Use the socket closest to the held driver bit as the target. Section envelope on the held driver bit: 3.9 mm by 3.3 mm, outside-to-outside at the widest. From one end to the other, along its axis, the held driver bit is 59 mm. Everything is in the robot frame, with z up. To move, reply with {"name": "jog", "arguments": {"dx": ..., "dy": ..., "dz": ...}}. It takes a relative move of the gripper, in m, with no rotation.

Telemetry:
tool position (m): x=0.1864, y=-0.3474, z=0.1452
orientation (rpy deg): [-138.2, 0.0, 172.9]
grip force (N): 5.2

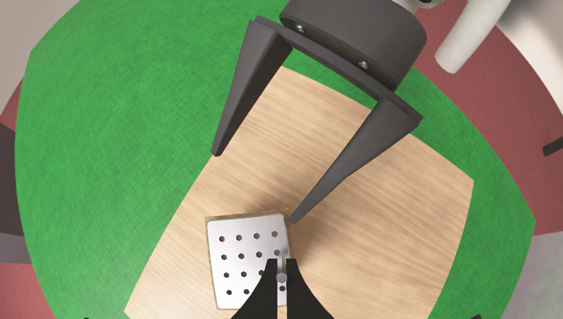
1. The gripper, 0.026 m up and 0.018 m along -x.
{"name": "jog", "arguments": {"dx": -0.0180, "dy": 0.0000, "dz": 0.0260}}
